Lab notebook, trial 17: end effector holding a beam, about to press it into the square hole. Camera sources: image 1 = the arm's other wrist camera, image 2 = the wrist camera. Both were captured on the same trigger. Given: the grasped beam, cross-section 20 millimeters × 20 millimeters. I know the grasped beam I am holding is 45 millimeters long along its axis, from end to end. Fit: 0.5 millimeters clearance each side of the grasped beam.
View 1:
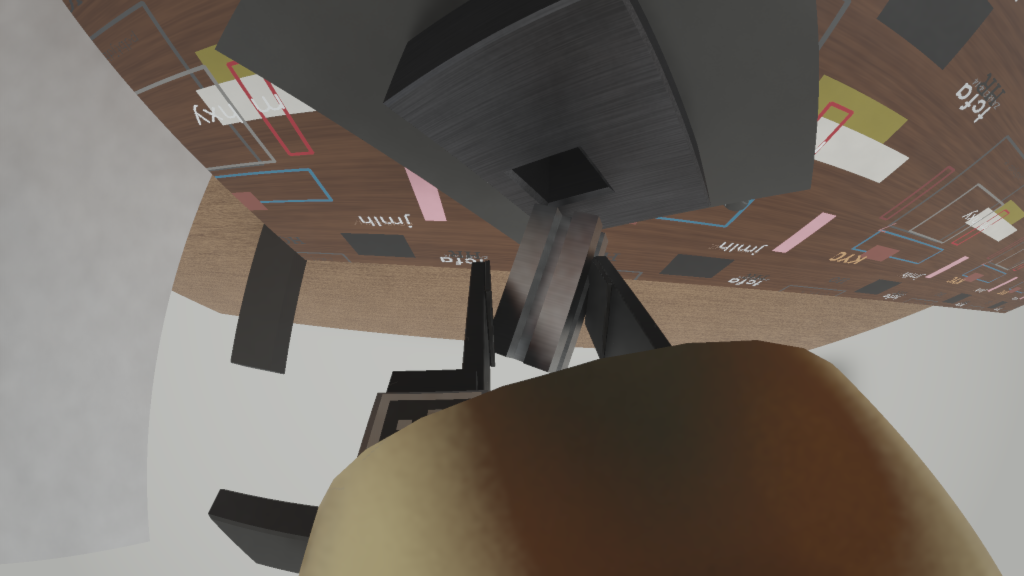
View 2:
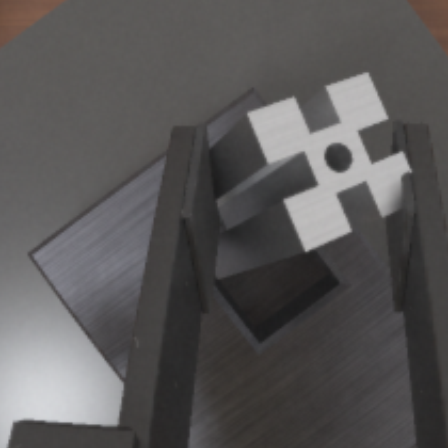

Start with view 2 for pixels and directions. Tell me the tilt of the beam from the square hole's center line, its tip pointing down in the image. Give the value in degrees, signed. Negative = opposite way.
11

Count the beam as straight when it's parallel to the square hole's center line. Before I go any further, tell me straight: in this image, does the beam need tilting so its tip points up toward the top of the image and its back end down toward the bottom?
Yes

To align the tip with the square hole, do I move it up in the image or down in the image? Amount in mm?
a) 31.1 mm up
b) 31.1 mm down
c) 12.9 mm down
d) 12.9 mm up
c

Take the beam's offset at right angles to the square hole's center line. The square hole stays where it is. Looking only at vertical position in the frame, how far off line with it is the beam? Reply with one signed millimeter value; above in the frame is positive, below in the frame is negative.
+12.9 mm

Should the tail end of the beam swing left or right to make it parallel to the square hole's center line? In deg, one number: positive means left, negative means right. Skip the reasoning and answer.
15

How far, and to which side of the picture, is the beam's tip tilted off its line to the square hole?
15° to the left

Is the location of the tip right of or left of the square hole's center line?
Left

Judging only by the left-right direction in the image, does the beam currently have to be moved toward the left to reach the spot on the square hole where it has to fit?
No

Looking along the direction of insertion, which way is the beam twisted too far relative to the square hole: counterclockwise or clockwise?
clockwise

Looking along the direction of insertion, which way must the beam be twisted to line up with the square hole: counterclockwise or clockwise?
counterclockwise

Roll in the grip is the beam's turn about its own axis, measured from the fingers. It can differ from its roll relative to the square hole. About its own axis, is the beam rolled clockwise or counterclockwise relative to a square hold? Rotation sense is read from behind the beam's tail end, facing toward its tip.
Counterclockwise

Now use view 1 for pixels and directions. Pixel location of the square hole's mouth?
[561, 181]

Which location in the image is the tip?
[573, 222]

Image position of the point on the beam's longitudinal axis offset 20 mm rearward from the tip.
[553, 282]

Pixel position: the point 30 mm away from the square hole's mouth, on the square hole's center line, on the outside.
[560, 279]

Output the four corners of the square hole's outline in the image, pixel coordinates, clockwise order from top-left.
[511, 173], [578, 151], [608, 191], [548, 206]

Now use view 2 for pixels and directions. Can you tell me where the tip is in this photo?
[243, 212]

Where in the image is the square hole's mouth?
[270, 274]

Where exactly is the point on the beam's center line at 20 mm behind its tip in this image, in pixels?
[277, 192]

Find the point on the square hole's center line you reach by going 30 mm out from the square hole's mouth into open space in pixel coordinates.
[282, 295]

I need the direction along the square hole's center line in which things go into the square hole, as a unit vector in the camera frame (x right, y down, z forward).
[-0.13, 0.09, 0.99]

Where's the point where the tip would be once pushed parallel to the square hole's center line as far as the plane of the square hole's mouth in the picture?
[242, 211]

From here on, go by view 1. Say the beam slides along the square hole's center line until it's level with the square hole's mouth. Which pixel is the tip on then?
[573, 206]

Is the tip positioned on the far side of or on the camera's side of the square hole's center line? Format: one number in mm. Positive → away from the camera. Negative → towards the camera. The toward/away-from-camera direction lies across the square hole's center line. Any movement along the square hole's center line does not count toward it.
13.6

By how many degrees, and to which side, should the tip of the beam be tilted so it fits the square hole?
17° to the left

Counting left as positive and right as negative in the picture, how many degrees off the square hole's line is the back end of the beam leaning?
17°
